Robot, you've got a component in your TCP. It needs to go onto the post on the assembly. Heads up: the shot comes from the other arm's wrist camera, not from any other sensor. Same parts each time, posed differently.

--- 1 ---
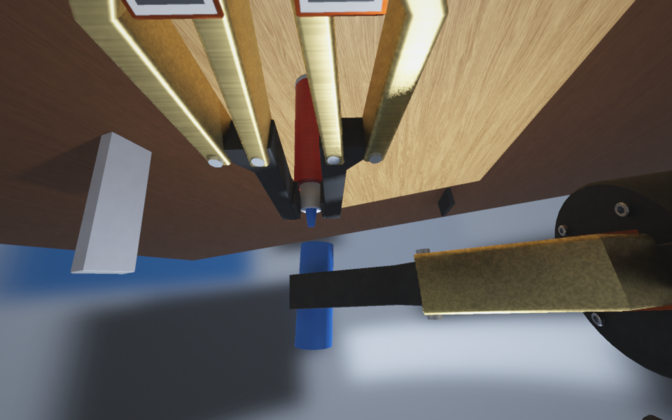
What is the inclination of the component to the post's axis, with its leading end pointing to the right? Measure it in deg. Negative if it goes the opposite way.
3

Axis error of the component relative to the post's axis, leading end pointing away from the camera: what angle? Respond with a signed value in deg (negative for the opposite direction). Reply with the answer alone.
0

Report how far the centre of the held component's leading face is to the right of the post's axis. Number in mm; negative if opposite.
3.2

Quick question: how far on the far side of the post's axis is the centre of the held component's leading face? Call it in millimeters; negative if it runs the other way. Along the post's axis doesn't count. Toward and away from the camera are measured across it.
-1.6

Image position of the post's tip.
(311, 226)

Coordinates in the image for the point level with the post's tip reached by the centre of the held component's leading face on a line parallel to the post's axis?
(317, 225)

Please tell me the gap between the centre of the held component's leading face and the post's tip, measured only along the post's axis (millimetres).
10.7 mm

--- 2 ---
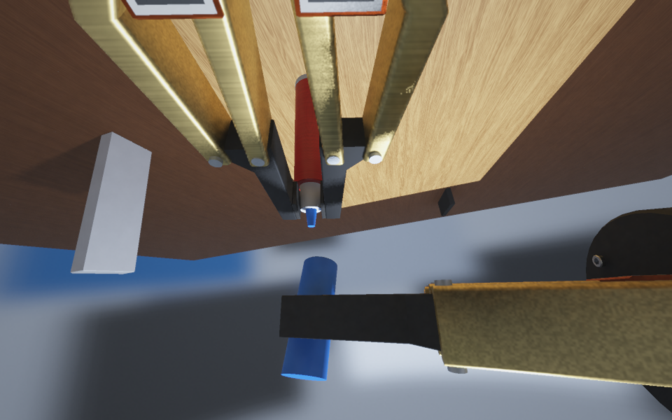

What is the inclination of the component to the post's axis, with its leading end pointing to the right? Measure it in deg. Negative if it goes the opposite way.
9

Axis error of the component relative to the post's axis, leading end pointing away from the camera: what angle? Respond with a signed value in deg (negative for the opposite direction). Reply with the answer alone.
21

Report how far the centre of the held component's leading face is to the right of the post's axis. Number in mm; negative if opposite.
4.7

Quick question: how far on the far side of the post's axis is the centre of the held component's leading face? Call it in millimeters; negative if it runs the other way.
-2.7

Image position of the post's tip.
(311, 226)

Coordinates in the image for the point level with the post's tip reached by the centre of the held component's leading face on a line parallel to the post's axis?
(319, 224)

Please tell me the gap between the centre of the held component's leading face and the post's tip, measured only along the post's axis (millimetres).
21.6 mm

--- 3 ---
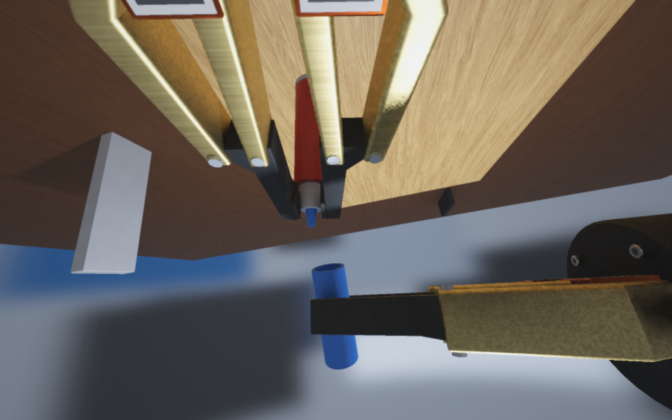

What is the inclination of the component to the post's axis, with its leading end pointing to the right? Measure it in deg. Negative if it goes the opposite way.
-7

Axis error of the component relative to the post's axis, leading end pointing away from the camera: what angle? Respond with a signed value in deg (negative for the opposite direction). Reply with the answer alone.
-18

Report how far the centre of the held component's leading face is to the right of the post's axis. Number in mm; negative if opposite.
8.5

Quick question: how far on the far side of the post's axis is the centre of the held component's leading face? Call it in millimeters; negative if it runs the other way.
-0.8

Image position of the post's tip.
(311, 226)

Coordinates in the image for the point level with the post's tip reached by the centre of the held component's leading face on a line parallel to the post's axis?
(326, 225)

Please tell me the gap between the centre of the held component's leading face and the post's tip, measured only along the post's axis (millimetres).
23.0 mm

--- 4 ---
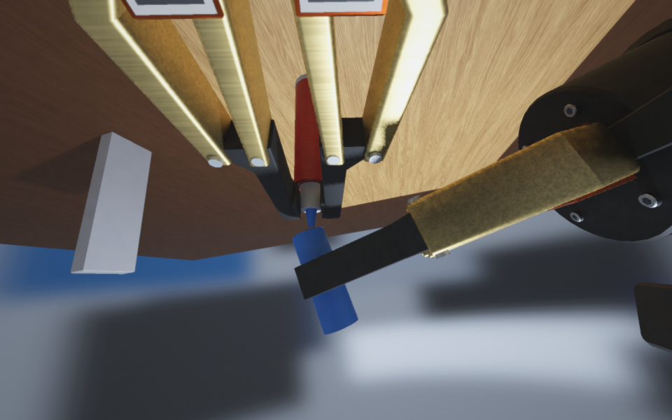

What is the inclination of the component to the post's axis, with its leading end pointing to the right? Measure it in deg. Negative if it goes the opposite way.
-19

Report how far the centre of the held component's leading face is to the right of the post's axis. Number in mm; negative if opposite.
-1.9

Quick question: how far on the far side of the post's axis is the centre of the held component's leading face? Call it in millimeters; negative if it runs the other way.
-4.3

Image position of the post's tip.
(311, 226)

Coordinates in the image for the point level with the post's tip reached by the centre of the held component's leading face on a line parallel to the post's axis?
(307, 224)

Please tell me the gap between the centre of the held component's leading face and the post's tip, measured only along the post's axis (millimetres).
5.3 mm

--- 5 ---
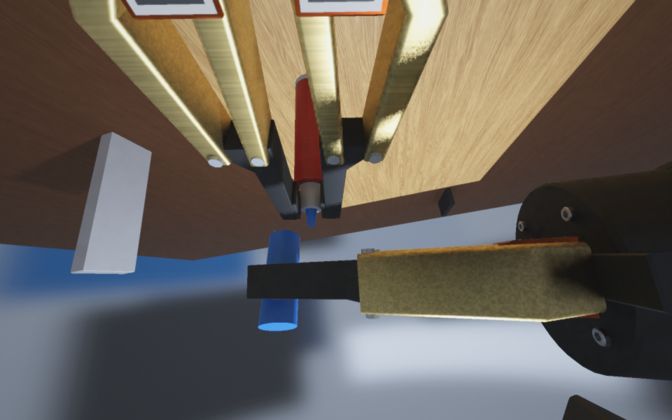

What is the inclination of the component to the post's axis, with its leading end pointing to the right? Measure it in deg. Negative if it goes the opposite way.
2

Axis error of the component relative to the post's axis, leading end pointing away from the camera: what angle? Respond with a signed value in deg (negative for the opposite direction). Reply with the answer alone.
19

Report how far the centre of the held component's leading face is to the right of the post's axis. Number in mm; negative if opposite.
-15.0

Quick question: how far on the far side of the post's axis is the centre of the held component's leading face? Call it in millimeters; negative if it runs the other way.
11.5

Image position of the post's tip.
(311, 226)

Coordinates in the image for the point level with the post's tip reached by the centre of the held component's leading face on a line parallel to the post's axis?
(285, 231)

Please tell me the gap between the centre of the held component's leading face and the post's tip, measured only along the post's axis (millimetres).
3.8 mm
